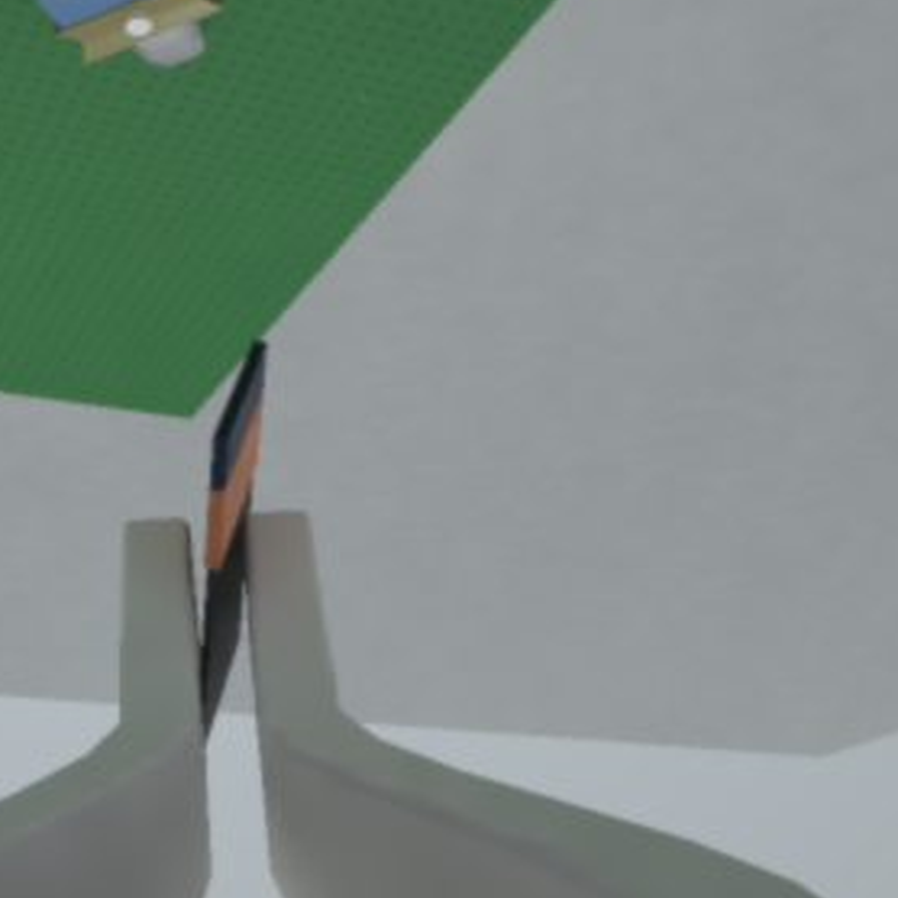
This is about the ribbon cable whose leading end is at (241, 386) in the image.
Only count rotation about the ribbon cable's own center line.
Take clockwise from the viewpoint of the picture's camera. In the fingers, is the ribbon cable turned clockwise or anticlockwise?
clockwise
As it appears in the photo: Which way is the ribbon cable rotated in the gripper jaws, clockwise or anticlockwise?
clockwise
